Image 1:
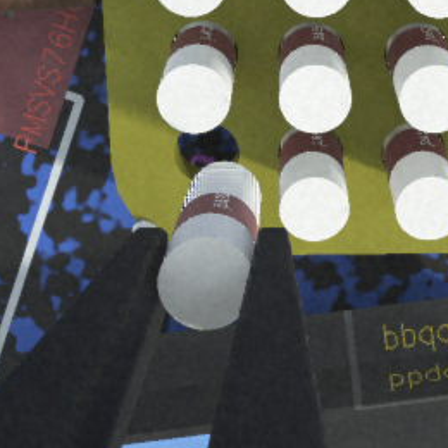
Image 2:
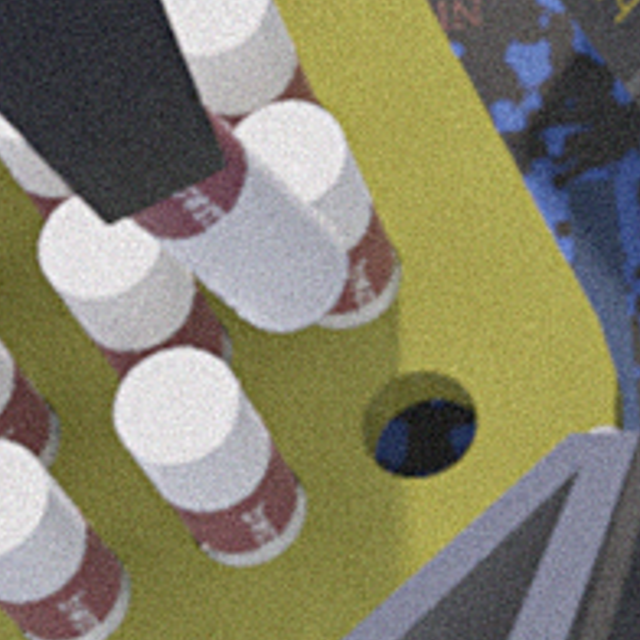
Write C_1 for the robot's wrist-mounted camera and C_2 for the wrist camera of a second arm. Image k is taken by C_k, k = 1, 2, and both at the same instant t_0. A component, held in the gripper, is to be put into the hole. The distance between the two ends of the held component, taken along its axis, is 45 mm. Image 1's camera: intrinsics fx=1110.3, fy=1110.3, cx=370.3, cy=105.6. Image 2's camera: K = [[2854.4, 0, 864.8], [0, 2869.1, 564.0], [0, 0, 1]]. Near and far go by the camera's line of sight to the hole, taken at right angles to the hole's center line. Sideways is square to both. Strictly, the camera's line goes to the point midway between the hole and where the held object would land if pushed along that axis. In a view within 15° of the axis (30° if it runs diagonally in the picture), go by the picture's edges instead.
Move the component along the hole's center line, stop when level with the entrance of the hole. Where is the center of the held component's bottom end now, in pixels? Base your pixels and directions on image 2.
(361,405)

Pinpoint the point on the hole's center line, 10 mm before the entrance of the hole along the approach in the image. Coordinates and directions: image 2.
(398,382)

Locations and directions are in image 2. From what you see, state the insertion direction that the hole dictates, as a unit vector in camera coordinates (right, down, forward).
[0.05, 0.36, 0.93]

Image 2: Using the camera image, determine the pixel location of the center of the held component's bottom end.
(293,276)

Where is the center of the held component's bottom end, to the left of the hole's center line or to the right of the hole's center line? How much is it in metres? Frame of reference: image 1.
0.0040 m right

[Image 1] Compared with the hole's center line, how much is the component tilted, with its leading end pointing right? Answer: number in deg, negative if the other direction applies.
1

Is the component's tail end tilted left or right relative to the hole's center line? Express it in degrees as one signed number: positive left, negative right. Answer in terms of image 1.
1

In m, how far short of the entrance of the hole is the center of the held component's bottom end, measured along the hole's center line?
0.0282 m

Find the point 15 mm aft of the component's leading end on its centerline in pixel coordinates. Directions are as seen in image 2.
(222,211)

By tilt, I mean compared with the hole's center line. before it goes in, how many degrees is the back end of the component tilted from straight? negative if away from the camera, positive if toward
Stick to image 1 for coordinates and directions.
+11°

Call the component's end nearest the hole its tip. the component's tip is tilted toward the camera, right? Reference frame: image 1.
no

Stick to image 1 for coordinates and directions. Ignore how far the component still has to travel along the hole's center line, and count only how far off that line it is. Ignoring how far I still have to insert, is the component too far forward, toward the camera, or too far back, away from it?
It's too far forward.

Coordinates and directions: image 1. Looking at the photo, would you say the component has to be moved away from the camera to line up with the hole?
Yes

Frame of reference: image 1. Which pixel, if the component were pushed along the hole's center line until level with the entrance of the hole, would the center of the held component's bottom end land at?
(232,131)

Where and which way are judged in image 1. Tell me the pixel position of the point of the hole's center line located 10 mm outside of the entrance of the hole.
(202,174)

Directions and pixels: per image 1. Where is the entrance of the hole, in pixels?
(206,153)

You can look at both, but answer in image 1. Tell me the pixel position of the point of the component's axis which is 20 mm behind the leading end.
(217,228)

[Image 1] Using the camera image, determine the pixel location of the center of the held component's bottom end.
(224,195)

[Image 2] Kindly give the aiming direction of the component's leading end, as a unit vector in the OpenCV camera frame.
[0.22, 0.27, 0.94]

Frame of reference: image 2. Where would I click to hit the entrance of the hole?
(419,424)
